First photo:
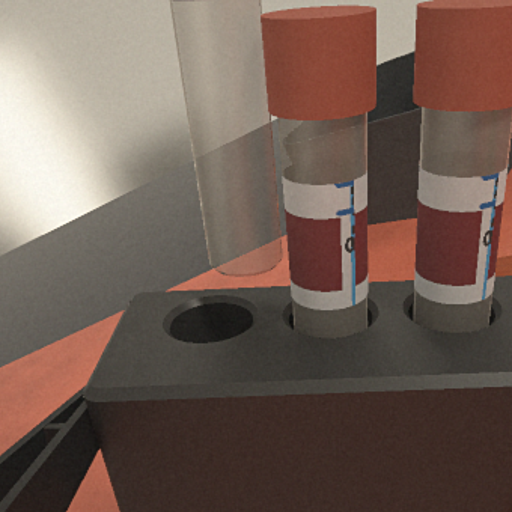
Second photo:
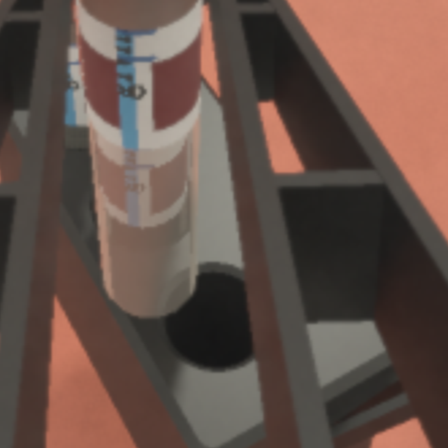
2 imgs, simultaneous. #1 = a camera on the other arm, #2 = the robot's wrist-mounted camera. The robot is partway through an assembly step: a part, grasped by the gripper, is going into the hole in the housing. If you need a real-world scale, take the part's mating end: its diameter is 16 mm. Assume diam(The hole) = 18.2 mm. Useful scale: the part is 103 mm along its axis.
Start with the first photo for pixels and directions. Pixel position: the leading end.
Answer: [246, 262]

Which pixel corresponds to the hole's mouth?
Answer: [210, 317]

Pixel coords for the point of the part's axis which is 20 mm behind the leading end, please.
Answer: [235, 171]

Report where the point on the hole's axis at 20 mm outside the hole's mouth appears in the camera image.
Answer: [196, 230]

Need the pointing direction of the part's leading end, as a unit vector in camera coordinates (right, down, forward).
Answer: [0.06, 0.83, 0.55]

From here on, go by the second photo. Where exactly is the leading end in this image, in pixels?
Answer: [149, 276]

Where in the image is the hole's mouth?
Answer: [215, 315]

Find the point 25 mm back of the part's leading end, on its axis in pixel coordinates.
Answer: [146, 199]

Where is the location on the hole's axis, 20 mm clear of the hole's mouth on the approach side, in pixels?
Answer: [217, 258]

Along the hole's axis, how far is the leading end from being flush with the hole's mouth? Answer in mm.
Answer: 8.7 mm

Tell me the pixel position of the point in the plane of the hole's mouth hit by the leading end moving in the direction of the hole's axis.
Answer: [150, 300]

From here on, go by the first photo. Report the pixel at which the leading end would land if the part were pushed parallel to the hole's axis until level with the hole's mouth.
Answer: [250, 297]

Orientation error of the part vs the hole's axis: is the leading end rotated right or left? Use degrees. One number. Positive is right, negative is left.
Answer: 0

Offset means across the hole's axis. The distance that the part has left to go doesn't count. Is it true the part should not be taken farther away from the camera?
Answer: Yes

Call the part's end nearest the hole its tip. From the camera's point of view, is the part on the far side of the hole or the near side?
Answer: The far side

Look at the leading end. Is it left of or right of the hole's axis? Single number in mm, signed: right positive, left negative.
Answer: 9.3

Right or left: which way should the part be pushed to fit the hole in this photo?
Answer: It should be pushed to the left.
